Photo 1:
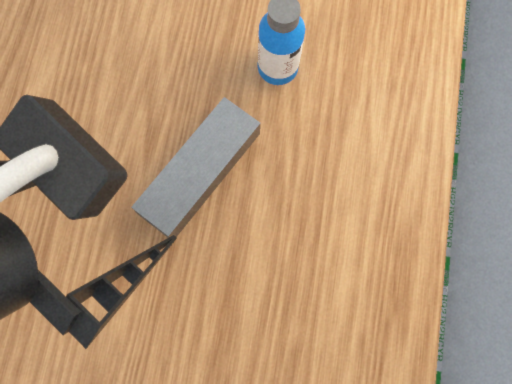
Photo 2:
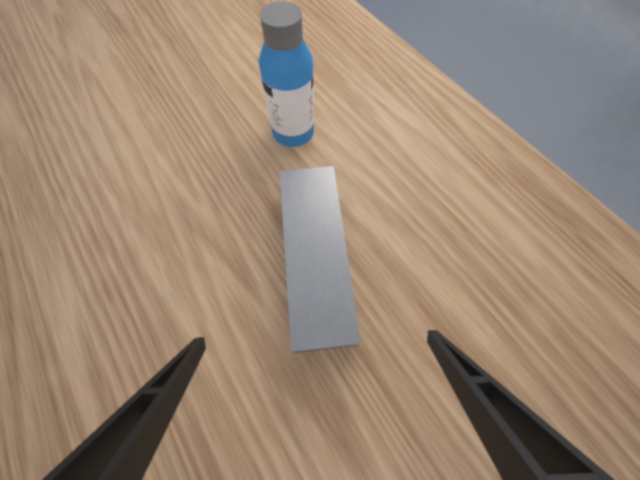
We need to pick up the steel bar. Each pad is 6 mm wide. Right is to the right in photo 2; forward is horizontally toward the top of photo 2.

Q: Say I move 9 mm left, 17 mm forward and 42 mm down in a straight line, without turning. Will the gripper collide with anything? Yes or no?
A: No
